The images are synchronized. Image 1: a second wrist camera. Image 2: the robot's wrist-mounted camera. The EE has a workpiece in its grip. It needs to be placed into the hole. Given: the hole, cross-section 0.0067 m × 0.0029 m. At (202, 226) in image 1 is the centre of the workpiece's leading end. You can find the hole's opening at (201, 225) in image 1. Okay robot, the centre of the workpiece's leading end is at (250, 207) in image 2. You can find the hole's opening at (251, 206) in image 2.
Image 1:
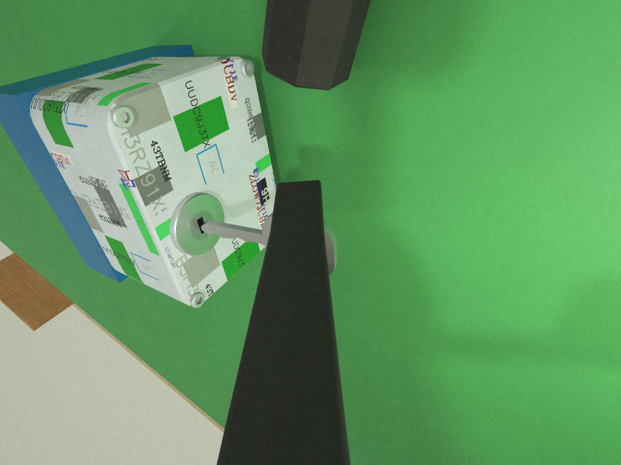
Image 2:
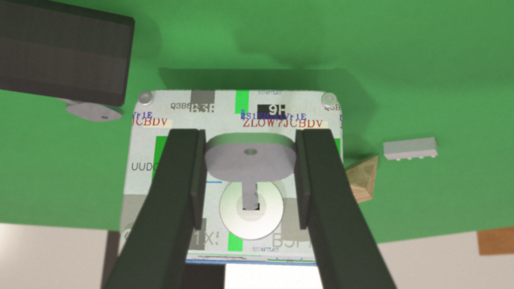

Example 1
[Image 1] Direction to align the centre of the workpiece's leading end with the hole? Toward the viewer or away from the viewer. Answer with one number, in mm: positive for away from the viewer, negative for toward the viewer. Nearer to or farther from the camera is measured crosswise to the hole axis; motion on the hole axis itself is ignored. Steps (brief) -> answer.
Tip at (202, 226), hole at (201, 225)
Gap along the axis ≈ 1.4 mm
Pushed straight in, it lands at (200, 225)
Its miss has a component of 1.0 px toward the viewer
Scale that way ≈ 1.86 px/mm
Offset = 1.0 / 1.86 = 0.5 mm
Answer: 0.5
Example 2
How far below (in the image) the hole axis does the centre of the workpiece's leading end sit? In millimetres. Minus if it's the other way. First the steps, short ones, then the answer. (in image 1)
Tip at (202, 226), hole at (201, 225)
Gap along the axis ≈ 1.4 mm
Pushed straight in, it lands at (200, 225)
Its miss has a component of 0.9 px toward the bottom of the picture
Scale that way ≈ 2.49 px/mm
Offset = 0.9 / 2.49 = 0.4 mm
Answer: 0.4
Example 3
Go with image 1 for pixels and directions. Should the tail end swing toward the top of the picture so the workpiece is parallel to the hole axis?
No
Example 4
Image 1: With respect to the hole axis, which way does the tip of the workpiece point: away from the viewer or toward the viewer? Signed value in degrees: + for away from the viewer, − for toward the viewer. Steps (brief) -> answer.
If it were straight, the workpiece would be seen about 44° from end-on
It's seen about 55° from end-on
Its tail end leans 55 - 44 = 11° away from the viewer, so its tip points toward the viewer
Answer: -11
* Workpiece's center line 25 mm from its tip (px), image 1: (258, 237)
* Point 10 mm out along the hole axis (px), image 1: (219, 230)
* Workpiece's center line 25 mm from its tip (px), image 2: (250, 181)
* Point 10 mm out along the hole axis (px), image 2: (249, 202)
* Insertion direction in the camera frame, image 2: [0.06, 0.30, 0.95]
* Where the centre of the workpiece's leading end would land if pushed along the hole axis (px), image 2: (250, 208)
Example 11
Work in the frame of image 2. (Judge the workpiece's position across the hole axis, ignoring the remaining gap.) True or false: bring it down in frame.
False
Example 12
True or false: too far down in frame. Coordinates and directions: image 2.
True
